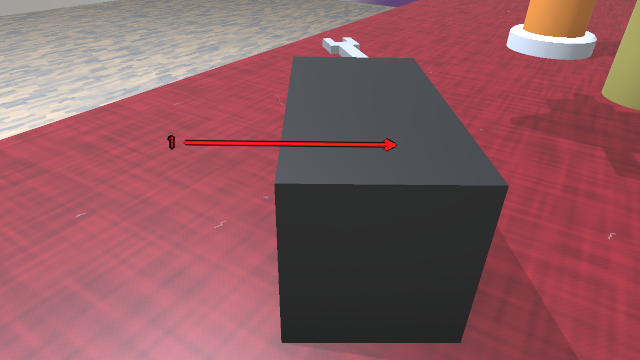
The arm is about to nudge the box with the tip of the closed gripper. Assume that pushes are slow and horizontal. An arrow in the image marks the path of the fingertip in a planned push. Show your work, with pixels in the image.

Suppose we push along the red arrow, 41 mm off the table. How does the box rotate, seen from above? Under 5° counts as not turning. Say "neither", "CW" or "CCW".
Center of mass: (360, 172)
Path: (185, 142) to (393, 145)
Looking along the push, its line passes 6 mm left of the center of mass.
Pushing on the left turns it clockwise.
Answer: CW
